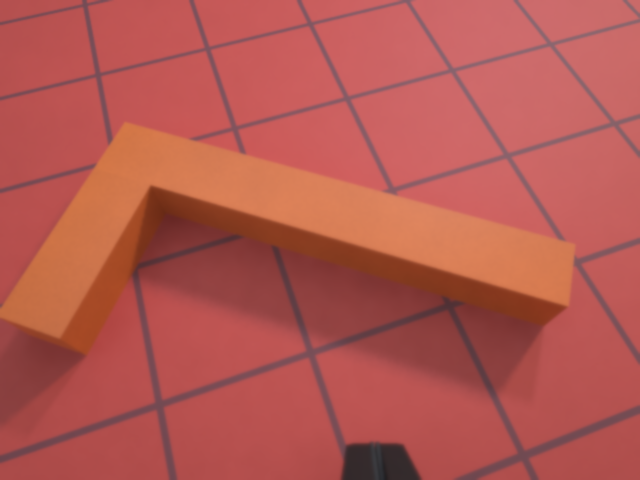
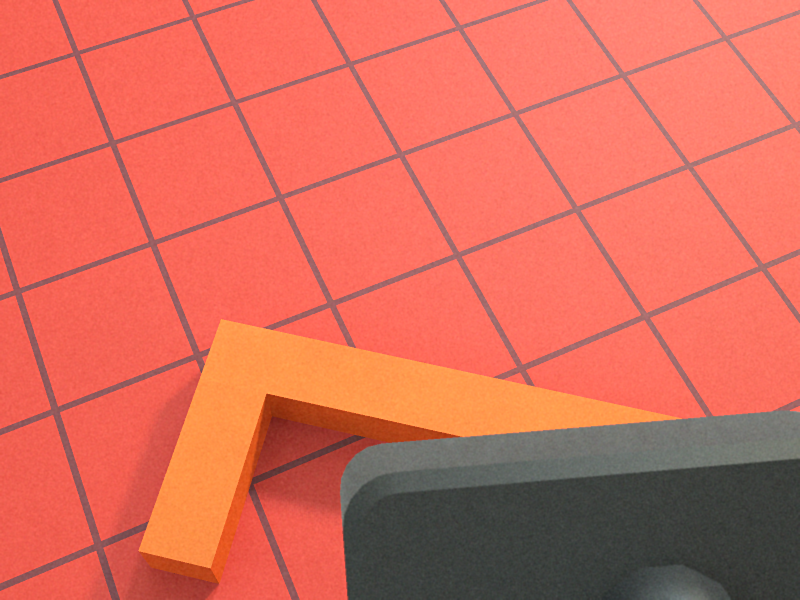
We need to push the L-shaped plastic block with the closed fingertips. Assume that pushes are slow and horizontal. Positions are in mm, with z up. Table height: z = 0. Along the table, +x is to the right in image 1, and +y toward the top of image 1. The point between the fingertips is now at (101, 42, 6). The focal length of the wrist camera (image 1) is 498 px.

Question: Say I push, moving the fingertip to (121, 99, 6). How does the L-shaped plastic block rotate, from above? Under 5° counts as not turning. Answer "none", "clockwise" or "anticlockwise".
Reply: anticlockwise

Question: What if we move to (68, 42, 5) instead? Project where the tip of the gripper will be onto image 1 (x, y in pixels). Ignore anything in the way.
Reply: (210, 451)

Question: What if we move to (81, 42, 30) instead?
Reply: (255, 437)

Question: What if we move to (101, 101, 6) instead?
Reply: (362, 197)

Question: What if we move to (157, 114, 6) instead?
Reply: (570, 156)
